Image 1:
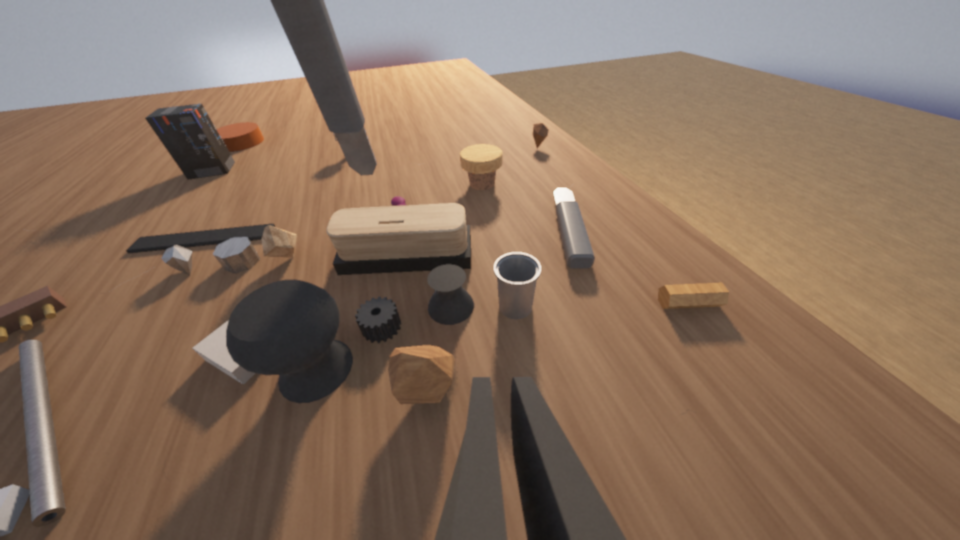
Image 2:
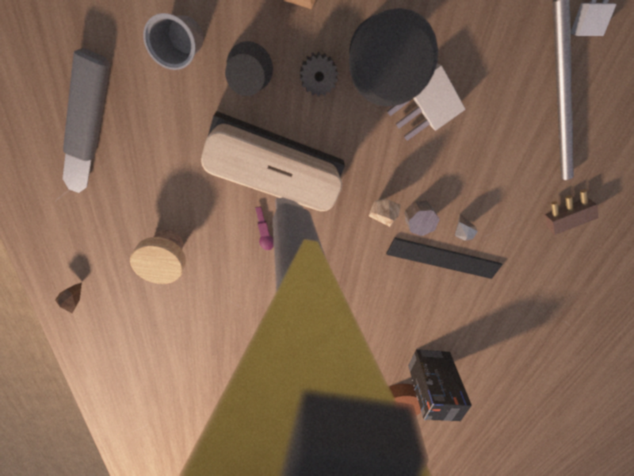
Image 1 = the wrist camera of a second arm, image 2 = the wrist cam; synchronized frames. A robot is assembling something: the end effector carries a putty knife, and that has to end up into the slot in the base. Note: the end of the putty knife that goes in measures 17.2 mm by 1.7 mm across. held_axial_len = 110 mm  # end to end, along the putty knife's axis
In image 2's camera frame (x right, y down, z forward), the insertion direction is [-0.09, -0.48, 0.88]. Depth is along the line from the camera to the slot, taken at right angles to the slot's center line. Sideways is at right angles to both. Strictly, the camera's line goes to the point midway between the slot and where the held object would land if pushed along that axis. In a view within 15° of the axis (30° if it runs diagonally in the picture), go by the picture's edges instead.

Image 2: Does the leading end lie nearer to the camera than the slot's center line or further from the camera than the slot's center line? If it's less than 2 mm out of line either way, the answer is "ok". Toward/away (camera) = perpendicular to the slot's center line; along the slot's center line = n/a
further
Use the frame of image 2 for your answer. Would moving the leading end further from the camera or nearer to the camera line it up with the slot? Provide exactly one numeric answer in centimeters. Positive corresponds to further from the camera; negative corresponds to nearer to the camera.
-0.62
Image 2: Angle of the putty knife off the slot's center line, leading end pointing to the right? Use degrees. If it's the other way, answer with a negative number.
-2
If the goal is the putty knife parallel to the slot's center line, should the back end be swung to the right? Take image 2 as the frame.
no
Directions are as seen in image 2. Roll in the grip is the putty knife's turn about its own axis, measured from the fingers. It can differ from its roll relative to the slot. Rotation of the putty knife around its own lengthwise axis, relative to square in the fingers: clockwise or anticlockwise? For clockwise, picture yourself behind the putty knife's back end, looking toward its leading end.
clockwise
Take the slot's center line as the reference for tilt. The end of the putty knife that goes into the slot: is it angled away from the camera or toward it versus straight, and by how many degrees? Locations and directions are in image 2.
Away from the camera, 6°
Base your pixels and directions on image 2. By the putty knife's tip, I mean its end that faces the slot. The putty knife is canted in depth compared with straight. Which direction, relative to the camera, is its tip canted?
Away from the camera
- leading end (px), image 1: [367, 174]
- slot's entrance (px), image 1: [391, 222]
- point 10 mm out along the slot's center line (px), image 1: [387, 211]
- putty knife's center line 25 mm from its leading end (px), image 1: [353, 140]
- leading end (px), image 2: [288, 199]
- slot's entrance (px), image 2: [280, 171]
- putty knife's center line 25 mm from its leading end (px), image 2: [291, 212]
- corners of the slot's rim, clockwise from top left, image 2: [268, 165], [293, 173], [291, 177], [267, 168]
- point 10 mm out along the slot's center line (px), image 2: [280, 175]
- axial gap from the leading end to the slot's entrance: 3.69 cm
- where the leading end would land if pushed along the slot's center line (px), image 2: [287, 179]
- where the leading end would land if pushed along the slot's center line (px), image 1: [382, 218]
